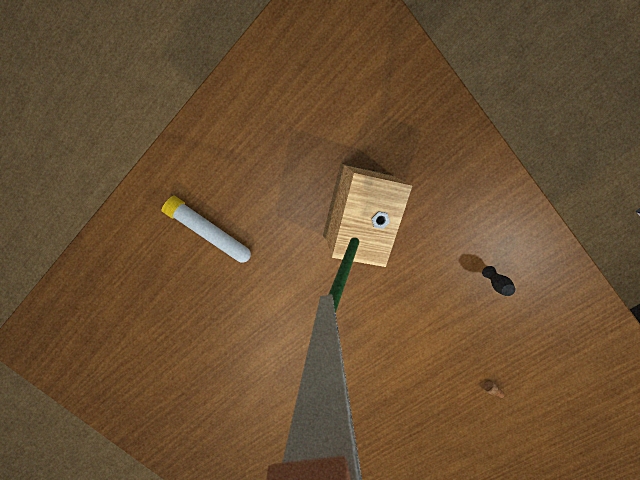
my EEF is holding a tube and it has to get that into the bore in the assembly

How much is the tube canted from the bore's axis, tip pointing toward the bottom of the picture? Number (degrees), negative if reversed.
-6
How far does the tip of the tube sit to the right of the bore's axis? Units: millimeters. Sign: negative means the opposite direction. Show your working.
Tip at (354, 241), bore at (380, 220)
Gap along the axis ≈ 44.7 mm
Pushed straight in, it lands at (346, 225)
Its miss has a component of 34.4 px left
Scale that way ≈ 0.97 px/mm
Offset = 34.4 / 0.97 = 35.5 mm
Answer: -35.5
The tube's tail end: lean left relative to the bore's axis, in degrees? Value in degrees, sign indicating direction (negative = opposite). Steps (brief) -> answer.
Tip at (354, 241)
50 mm back along its center line: (343, 271)
If it were straight, that would be at (367, 266)
The difference has a component of 23.0 px left
At about 1.34 px/mm, that's 23.0 / 1.34 = 17.2 mm
Its tail end leans asin(17.2 / 50) = 20° that way, so its tip points right
Answer: 20
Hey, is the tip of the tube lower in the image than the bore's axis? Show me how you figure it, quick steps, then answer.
Tip at (354, 241), bore at (380, 220)
Gap along the axis ≈ 44.7 mm
Pushed straight in, it lands at (346, 225)
Its miss has a component of 4.4 px toward the bottom of the picture
Scale that way ≈ 0.94 px/mm
Offset = 4.4 / 0.94 = 4.7 mm
Answer: Yes
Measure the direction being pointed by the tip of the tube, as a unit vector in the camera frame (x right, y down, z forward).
[0.26, -0.44, 0.86]
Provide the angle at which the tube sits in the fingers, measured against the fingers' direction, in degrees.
16°
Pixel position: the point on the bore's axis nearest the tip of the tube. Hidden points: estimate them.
(394, 235)
